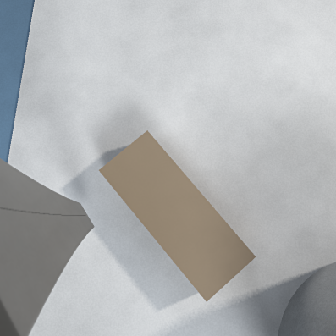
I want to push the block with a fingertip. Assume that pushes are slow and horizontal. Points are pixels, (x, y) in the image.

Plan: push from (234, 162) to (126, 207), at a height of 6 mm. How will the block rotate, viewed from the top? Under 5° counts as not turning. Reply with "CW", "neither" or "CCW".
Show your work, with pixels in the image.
In the image, it goes mostly left.
The center of mass is at (175, 212).
The push's line passes above the center of mass.
Pushing left, above the center of mass, turns it counterclockwise.
Answer: CCW
